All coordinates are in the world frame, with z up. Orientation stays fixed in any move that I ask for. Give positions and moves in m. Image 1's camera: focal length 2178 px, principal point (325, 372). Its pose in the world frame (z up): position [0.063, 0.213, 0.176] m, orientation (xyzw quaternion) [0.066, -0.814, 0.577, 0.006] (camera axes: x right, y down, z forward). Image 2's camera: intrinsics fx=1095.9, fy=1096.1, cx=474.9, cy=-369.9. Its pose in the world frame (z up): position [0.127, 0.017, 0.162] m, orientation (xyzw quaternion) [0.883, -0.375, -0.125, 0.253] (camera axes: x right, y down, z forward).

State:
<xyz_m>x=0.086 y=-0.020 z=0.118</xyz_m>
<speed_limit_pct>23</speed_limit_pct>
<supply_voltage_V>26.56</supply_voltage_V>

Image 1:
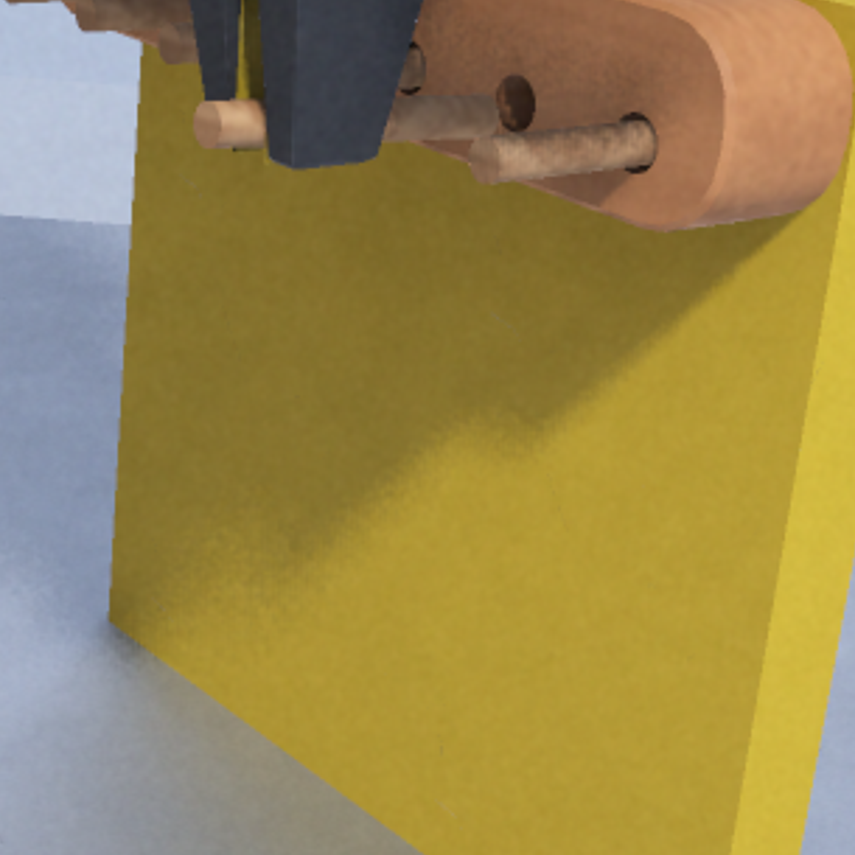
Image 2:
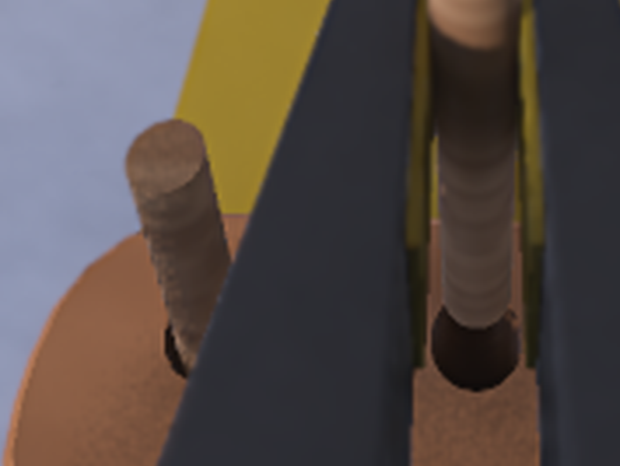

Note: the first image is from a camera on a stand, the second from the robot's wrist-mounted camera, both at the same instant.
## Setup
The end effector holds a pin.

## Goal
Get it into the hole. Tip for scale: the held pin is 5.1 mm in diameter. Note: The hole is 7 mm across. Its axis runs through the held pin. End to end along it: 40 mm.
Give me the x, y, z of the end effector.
x=0.086 y=-0.020 z=0.118
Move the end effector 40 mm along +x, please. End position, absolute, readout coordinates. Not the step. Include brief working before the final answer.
Now at x=0.086 y=-0.020 z=0.118
Move by x=0.040 y=0.000 z=0.000
x: 0.086 + 0.040 = 0.126
y: -0.020 + 0.000 = -0.020
z: 0.118 + 0.000 = 0.118
=> x=0.126 y=-0.020 z=0.118
